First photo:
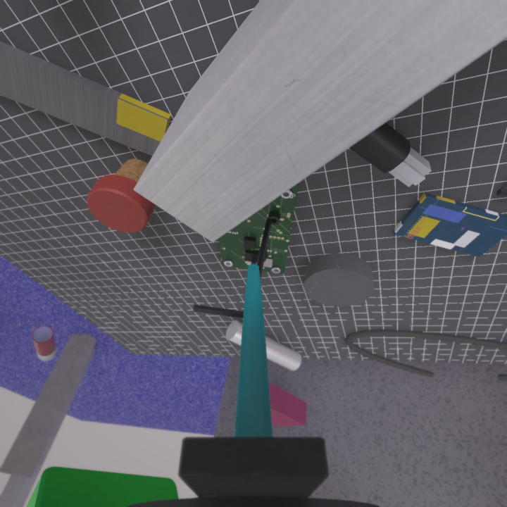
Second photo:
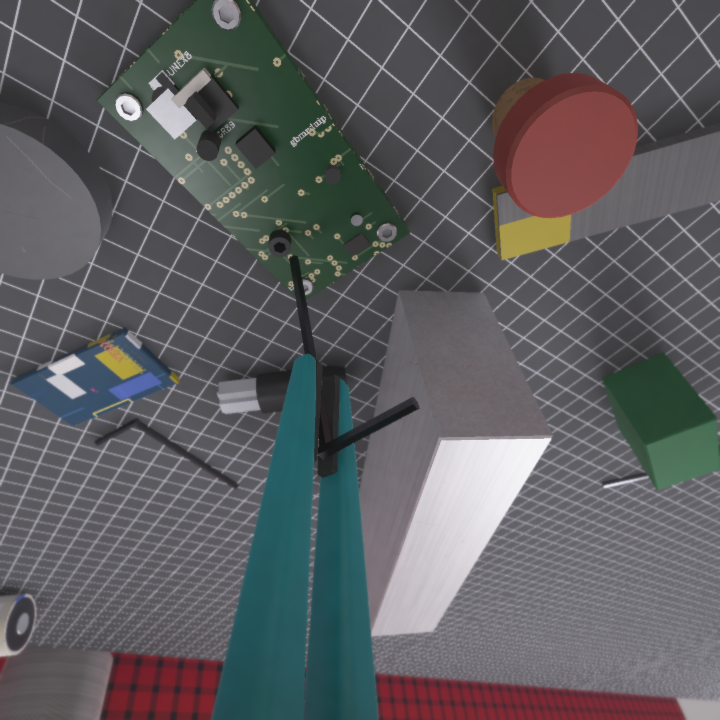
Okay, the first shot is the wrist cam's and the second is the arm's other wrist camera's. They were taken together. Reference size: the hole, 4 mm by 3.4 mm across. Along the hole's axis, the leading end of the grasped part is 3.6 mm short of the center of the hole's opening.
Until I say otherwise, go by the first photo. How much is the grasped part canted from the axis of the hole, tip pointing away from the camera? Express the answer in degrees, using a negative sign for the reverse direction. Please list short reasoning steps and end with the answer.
If it were straight, the grasped part would be seen about 46° from end-on
It's seen about 37° from end-on
Its tail end leans 46 - 37 = 9° nearer to the camera, so its tip points further from the camera
=> 9
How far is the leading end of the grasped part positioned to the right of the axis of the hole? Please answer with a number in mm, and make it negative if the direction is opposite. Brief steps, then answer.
Tip at (269, 220), hole at (273, 220)
Gap along the axis ≈ 3.6 mm
Pushed straight in, it lands at (270, 215)
Its miss has a component of 4.5 px to the left
Scale that way ≈ 1.83 px/mm
Offset = 4.5 / 1.83 = 2.5 mm
=> -2.5
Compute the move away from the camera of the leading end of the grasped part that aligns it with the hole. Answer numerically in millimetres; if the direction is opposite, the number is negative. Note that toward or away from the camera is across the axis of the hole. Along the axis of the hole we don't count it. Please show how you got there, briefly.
The first photo: tip at (269, 220), hole at (273, 220)
The second photo: tip at (293, 258), hole at (279, 247)
Let g be the gap along the axis, d the offset away from the first photo's camera, and s the offset to the right in the first photo
s ≈ -2.4 mm
In the first photo it looks 0.0 mm out along the axis: 0.72 g + 0.7 d + 0.01 s = 0.0
In the second photo it looks 3.0 mm out along the axis: 0.51 g - 0.67 d + 0.54 s = 3.0
Solving: g = 3.6 mm, d = -3.7 mm
=> 3.7
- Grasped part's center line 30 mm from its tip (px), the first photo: (261, 257)
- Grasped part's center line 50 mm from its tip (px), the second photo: (317, 395)
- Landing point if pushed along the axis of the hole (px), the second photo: (293, 252)
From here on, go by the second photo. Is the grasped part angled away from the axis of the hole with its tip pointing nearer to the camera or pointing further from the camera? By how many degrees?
Nearer, 7 deg
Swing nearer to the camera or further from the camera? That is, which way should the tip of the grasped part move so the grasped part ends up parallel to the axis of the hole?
Further
